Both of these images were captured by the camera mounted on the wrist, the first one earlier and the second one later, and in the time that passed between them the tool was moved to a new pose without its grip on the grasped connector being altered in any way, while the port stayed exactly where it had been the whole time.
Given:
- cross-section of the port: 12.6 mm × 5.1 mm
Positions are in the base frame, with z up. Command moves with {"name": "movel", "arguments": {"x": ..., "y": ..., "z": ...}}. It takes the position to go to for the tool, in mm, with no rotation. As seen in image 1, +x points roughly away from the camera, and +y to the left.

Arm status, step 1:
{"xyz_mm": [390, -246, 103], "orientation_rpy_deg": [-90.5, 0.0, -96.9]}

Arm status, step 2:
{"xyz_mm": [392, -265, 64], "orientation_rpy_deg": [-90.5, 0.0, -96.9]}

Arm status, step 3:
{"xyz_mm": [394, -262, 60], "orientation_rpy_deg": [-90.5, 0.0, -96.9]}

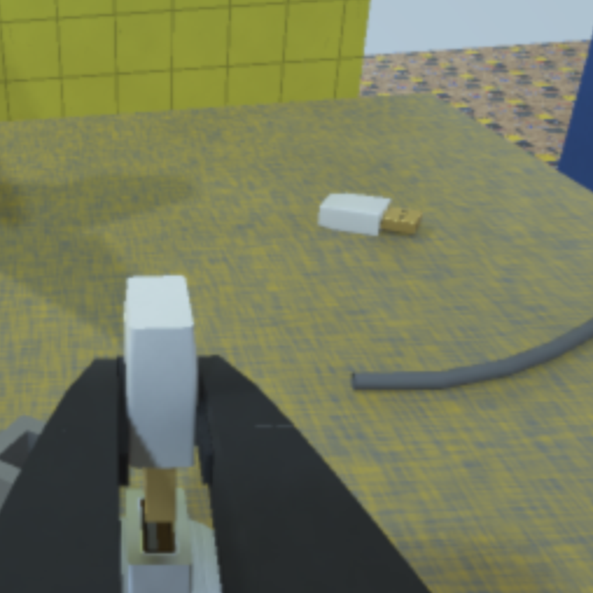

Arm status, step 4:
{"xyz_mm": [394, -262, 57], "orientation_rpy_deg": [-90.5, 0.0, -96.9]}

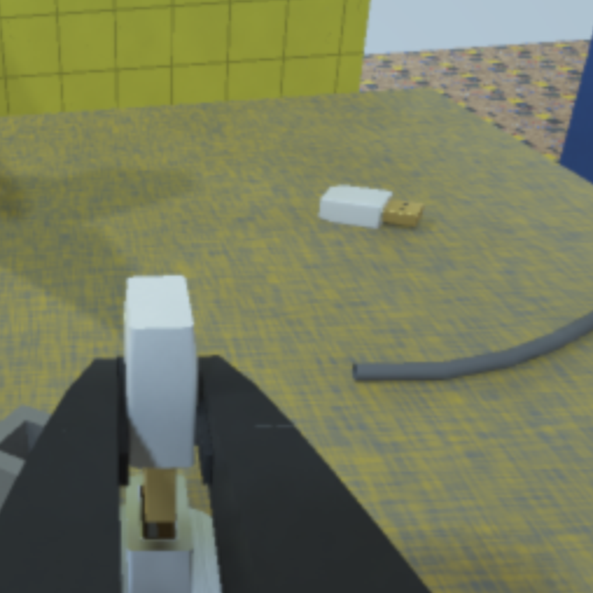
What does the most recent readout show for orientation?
[-90.5, 0.0, -96.9]
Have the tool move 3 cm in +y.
{"name": "movel", "arguments": {"x": 394, "y": -232, "z": 57}}
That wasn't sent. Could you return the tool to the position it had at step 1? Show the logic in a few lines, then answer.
Now at [394, -262, 57]
Move by [-4, 16, 46]
x: 394 - 4 = 390
y: -262 + 16 = -246
z: 57 + 46 = 103
So: {"name": "movel", "arguments": {"x": 390, "y": -246, "z": 103}}
